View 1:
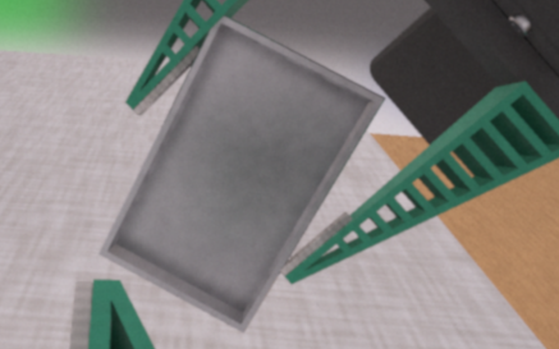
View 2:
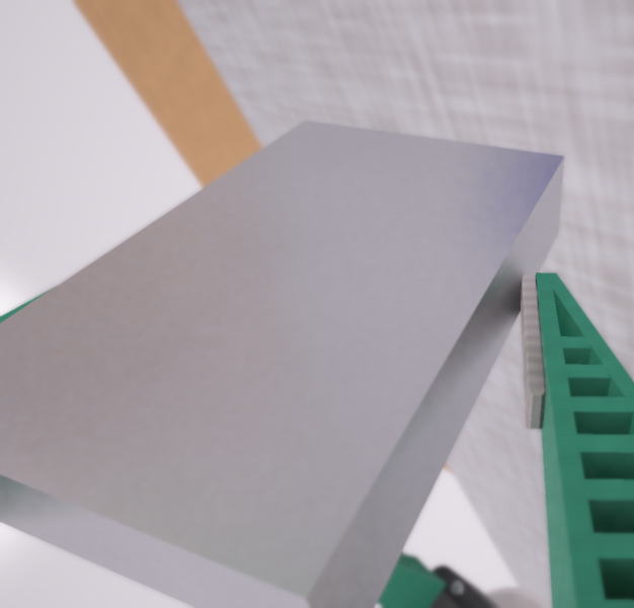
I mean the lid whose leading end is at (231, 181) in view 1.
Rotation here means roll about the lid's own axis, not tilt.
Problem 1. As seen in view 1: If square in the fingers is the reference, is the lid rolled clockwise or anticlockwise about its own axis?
anticlockwise

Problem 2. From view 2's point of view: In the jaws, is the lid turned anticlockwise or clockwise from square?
clockwise
